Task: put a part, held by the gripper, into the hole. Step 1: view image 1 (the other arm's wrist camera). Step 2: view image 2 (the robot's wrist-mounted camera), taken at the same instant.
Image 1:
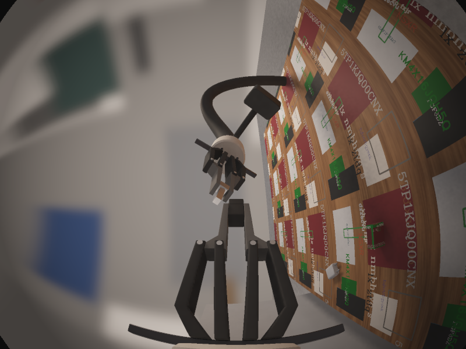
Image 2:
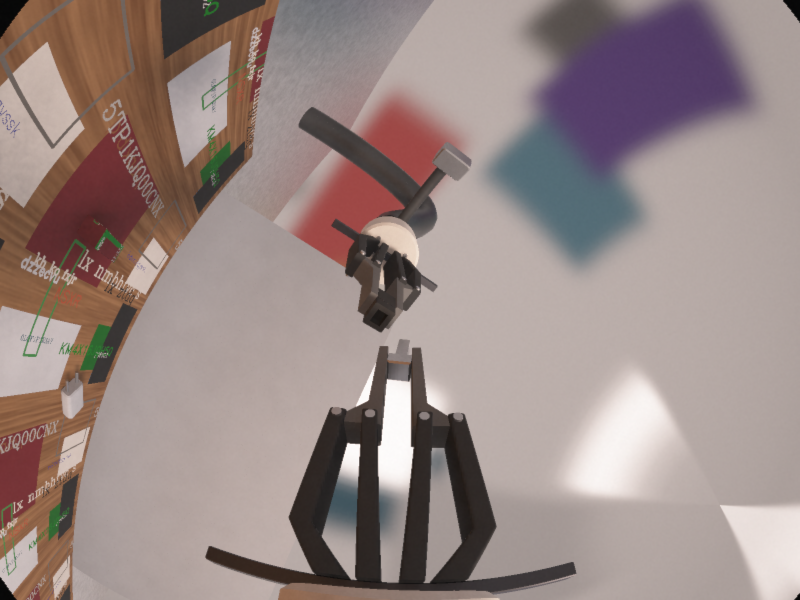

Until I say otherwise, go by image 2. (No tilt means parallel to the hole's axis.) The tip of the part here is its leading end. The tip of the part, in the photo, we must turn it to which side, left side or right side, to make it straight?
left
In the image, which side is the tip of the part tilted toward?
Right
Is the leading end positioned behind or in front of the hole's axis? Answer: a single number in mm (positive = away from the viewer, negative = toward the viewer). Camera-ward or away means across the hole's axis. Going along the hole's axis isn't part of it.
14
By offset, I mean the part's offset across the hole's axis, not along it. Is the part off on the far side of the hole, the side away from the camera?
Yes
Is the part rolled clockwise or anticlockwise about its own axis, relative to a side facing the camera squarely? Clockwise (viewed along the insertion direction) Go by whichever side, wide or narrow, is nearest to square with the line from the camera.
anticlockwise
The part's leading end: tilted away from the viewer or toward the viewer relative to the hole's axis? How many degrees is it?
away, 5 degrees
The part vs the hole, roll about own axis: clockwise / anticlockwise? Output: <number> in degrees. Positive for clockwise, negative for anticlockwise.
-33
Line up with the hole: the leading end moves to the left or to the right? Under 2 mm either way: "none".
left
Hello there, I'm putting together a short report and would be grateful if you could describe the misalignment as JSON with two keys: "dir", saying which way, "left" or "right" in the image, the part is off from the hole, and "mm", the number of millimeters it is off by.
{"dir": "right", "mm": 17}
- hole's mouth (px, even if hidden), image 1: [236, 205]
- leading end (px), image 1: [216, 201]
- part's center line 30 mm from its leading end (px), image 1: [222, 187]
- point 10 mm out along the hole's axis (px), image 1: [236, 200]
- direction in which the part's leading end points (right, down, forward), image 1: [-0.17, 0.49, -0.86]
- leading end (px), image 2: [404, 345]
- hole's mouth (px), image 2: [378, 318]
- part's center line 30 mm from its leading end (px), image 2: [398, 371]
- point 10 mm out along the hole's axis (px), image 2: [378, 325]
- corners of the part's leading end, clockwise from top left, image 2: [399, 338], [410, 339], [409, 352], [398, 351]
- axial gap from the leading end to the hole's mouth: 11 mm
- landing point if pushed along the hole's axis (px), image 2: [404, 336]
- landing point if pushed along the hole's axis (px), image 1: [215, 207]
